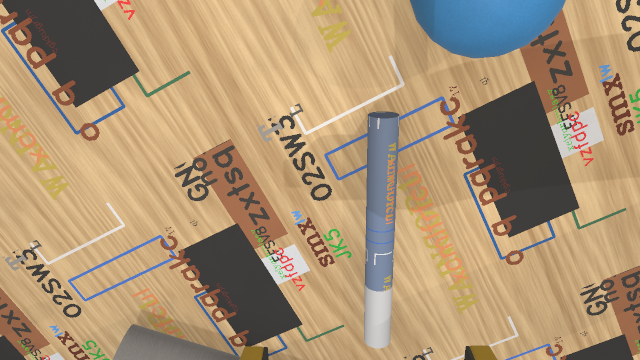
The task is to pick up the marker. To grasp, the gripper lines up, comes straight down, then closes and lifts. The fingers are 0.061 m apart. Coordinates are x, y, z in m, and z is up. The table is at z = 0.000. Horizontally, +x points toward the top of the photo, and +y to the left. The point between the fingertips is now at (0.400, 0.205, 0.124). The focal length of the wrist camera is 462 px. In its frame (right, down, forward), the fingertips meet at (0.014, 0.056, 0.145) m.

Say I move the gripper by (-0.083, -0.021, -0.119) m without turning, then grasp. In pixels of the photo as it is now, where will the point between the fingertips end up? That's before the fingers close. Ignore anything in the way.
(380, 327)

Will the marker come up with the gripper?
Yes

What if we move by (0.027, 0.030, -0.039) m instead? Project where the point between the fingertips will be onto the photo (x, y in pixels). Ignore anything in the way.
(280, 224)

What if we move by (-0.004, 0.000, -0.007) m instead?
(363, 352)

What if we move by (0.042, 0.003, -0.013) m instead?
(356, 218)

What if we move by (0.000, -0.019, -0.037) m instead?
(406, 289)

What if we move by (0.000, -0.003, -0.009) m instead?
(372, 337)
